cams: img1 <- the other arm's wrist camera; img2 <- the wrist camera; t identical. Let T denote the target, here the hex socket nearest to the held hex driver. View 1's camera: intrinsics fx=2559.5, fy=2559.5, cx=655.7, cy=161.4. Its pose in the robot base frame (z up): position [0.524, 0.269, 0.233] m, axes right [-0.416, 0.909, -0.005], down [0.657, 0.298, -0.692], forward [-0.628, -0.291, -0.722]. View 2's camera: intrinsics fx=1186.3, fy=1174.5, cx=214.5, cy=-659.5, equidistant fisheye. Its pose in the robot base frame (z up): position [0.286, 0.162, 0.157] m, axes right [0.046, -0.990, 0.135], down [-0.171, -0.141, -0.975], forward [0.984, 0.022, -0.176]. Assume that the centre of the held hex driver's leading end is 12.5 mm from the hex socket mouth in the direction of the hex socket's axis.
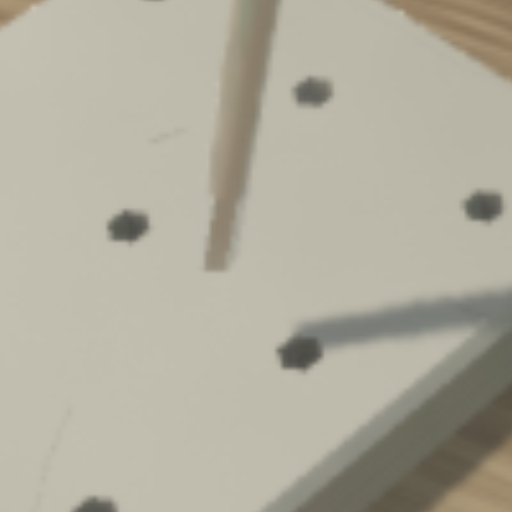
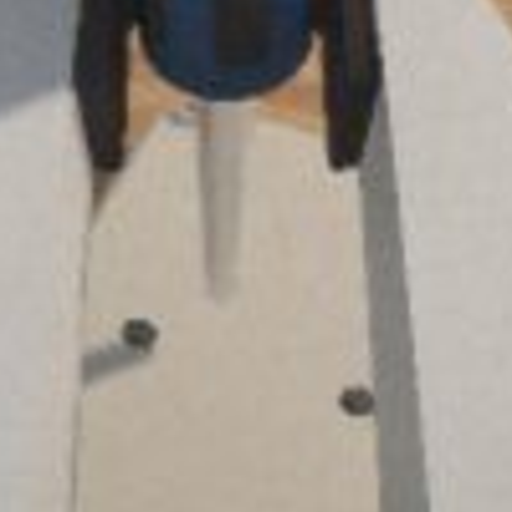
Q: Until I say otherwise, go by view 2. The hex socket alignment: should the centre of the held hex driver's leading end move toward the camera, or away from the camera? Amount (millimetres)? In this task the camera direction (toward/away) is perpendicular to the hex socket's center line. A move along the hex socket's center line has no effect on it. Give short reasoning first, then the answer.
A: View 2: tip at (222, 287), hex socket at (139, 333)
View 1: tip at (213, 260), hex socket at (299, 353)
Let g be the gap along the axis, d the offset away from view 2's camera, and s the offset to the right in view 2
s ≈ 8.7 mm
In view 2 it looks 7.9 mm out along the axis: 0.52 g + 0.85 d - 0.04 s = 7.9
In view 1 it looks 11.6 mm out along the axis: 0.65 g - 0.55 d + 0.53 s = 11.6
Solving: g = 12.5 mm, d = 2.1 mm
Final answer: toward, 2.1 mm
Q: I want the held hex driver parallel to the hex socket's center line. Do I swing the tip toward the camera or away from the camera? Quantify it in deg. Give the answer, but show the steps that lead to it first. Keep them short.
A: If it were straight, the held hex driver would be seen about 34° from end-on
It's seen about 16° from end-on
Its upper end leans 34 - 16 = 18° toward the camera, so its tip points away from the camera
Final answer: toward, 18°
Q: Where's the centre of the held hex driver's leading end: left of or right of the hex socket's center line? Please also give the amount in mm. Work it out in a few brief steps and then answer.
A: Tip at (222, 287), hex socket at (139, 333)
Gap along the axis ≈ 12.5 mm
Pushed straight in, it lands at (208, 334)
Its miss has a component of 67.7 px right
Scale that way ≈ 7.8 px/mm
Offset = 67.7 / 7.8 = 8.7 mm
Final answer: right, 8.7 mm
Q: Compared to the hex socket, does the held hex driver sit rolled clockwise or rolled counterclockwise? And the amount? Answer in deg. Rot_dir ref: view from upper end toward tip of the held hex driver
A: Hard to tell from this view: somewhere between 14° counterclockwise and 45° counterclockwise. A closer look or another angle would help.
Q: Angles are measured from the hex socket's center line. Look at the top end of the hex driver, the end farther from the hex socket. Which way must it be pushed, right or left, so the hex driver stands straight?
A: Right
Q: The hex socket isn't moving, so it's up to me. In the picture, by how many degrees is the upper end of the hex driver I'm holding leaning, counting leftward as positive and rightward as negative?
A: 5°
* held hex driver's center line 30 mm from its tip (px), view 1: (251, 29)
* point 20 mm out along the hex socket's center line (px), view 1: (280, 233)
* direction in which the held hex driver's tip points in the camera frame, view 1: [-0.23, 0.82, 0.53]
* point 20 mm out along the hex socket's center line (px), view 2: (155, 254)
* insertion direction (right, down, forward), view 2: [-0.13, 0.98, 0.18]
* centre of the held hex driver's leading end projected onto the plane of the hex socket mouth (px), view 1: (227, 334)
